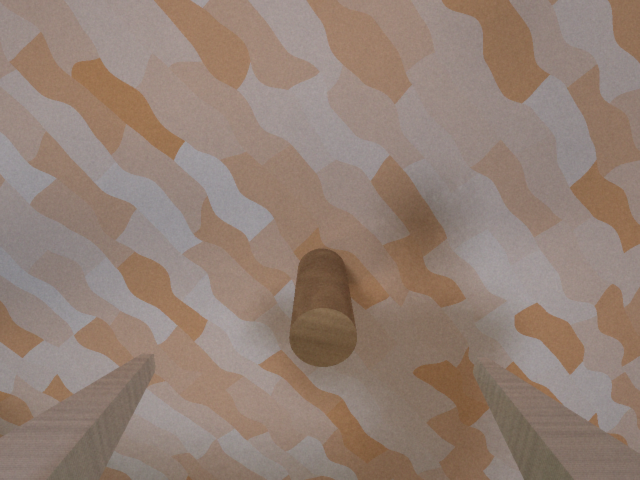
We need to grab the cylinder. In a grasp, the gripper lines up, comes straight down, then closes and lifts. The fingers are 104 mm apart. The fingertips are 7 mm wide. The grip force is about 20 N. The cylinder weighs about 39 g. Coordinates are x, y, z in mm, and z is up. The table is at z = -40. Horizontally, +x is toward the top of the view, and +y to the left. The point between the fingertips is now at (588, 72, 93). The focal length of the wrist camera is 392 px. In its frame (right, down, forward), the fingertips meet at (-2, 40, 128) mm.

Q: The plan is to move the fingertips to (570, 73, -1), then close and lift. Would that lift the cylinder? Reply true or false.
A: true

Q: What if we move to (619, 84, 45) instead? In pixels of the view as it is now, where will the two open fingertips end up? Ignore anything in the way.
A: (160, 226) and (411, 230)

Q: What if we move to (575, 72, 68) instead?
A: (184, 348) and (446, 351)

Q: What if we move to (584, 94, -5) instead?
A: (185, 260) and (369, 262)

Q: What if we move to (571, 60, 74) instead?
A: (210, 367) and (480, 370)

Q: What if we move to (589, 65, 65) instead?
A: (199, 315) and (463, 318)

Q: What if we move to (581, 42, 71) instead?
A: (258, 341) and (528, 344)
